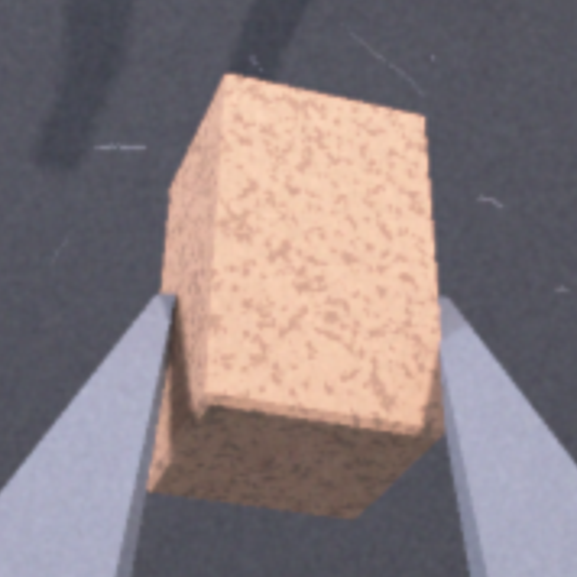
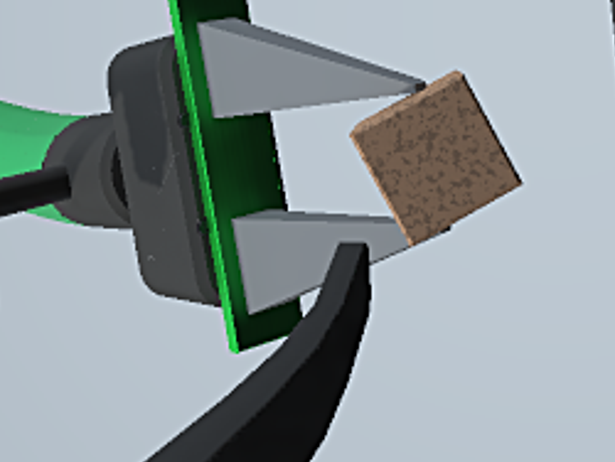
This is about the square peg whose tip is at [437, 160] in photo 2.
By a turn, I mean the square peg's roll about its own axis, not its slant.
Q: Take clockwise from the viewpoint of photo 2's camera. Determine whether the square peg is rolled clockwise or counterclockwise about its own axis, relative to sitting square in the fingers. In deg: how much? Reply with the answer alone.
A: Counterclockwise, 18°
